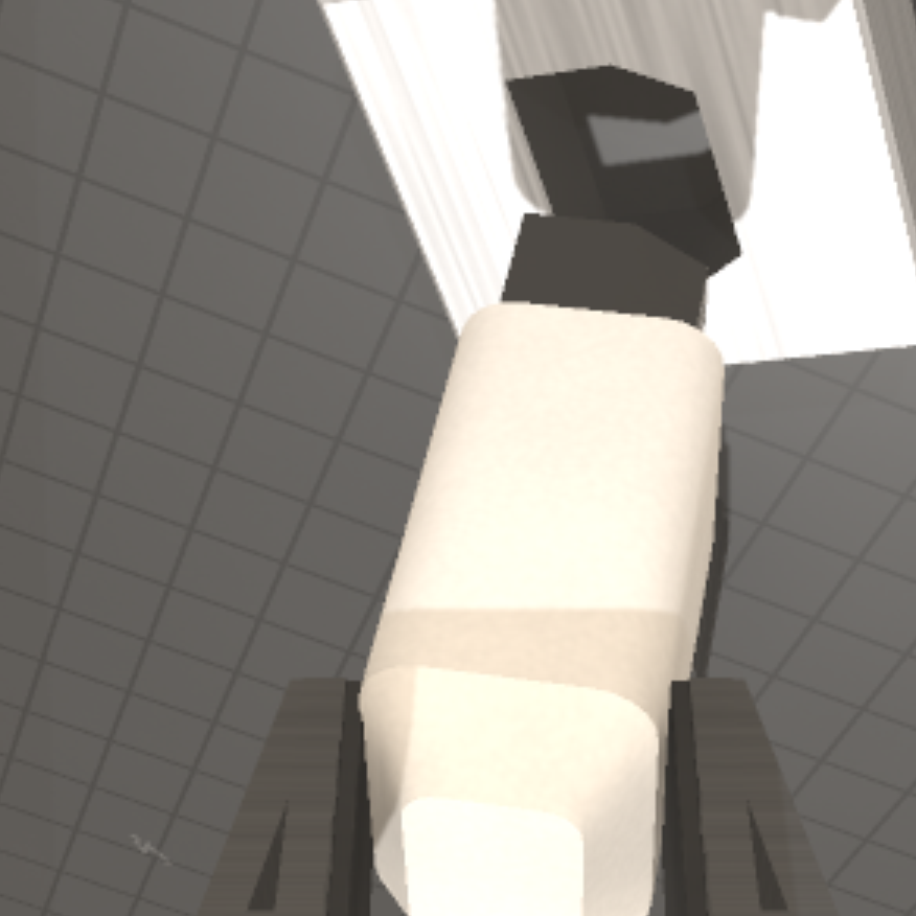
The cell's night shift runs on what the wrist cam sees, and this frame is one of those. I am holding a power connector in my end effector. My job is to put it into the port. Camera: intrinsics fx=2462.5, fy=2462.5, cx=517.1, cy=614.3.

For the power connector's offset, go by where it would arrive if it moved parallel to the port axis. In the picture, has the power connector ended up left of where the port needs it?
No
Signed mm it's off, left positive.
-1.3 mm
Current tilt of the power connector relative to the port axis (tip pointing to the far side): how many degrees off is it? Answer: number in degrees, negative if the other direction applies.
0
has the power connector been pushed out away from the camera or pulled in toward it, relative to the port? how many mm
pushed out away from the camera, 3.6 mm
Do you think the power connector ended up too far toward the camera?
No
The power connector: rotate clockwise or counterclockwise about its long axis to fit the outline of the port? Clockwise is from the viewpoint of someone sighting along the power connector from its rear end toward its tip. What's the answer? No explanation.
counterclockwise
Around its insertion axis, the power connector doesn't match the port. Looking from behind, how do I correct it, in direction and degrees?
Counter-clockwise by 16°
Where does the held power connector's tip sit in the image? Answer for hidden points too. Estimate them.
(614, 334)
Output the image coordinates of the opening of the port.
(632, 186)
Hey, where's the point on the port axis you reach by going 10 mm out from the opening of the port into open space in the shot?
(614, 266)
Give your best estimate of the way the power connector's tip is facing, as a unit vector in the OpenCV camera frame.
[0.18, -0.75, 0.64]
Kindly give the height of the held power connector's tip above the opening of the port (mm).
13.7 mm
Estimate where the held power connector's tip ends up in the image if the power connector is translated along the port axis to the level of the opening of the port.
(639, 223)
